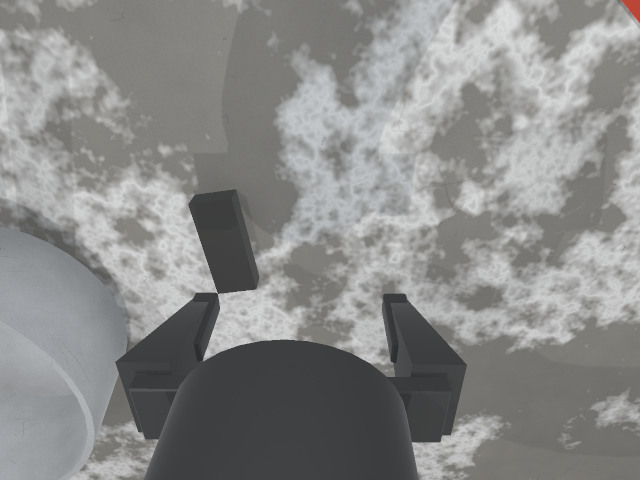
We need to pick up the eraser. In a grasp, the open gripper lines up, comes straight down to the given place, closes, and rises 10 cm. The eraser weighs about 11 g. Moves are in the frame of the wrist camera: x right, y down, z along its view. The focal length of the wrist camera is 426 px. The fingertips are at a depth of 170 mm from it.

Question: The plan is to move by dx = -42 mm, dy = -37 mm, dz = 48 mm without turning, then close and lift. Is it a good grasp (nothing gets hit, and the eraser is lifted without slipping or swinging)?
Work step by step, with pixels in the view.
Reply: Open fingertips: (158, 216) and (285, 216)
Their height above the table: 6 mm
Way in: clear.
The fingers overlap it by 6 mm from their tips.
Width at the pads: 22 mm
Once gripped, the pads press on it about 5° from head-on.
Weight: about 11 g
Center of mass: (226, 243), 16 mm horizontally from the middle of where it's gripped
The pads can hold that.
Answer: Yes

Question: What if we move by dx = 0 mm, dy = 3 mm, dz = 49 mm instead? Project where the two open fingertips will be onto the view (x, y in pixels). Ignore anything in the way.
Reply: (241, 293) and (368, 294)

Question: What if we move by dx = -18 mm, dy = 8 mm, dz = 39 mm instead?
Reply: (202, 306) and (334, 307)

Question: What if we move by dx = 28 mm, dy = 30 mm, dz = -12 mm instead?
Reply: (287, 385) and (462, 386)

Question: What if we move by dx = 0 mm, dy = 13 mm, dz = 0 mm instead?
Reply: (219, 333) and (382, 334)

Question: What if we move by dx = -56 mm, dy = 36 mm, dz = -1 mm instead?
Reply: (77, 390) and (239, 392)

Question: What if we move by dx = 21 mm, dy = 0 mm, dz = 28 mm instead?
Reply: (279, 292) and (419, 293)

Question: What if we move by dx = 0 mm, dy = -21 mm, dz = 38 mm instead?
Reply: (237, 246) and (370, 247)

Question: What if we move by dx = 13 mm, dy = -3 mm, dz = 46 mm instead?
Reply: (266, 281) and (394, 282)
